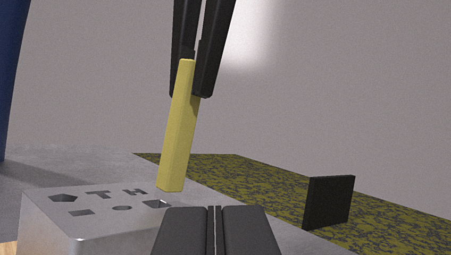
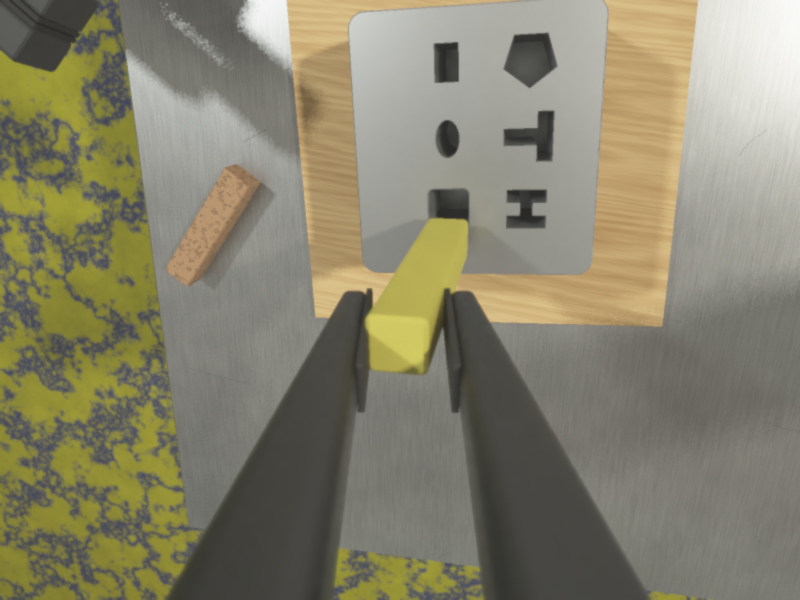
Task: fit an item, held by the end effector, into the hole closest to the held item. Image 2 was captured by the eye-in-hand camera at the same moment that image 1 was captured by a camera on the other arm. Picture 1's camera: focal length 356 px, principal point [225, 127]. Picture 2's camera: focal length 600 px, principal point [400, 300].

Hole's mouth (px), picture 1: [156, 203]
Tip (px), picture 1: [168, 189]
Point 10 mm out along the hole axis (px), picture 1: [158, 189]
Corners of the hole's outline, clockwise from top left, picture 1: [141, 201], [159, 199], [172, 206], [153, 208]
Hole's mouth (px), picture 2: [448, 209]
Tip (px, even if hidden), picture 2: [447, 237]
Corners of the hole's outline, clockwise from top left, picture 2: [427, 189], [468, 189], [468, 229], [428, 229]
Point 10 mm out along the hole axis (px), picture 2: [445, 215]
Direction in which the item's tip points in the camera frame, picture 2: [0.20, -0.37, 0.91]
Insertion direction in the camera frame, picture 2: [0.18, -0.33, 0.93]
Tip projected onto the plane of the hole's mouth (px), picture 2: [450, 232]
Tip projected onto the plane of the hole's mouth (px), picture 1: [166, 202]
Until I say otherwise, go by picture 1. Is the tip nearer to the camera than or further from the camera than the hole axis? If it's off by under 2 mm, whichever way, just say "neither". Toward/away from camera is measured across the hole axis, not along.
Further
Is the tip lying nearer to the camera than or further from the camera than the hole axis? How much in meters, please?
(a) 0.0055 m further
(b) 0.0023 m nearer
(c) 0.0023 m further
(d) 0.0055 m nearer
a
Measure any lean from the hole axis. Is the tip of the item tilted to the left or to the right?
The tip is tilted to the left.
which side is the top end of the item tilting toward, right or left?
right
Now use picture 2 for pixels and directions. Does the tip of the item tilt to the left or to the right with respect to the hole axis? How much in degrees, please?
Right, 2 degrees
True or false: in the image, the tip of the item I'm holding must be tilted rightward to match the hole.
False
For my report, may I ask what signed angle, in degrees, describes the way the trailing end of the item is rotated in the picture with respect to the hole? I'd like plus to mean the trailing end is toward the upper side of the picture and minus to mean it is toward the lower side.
-3°
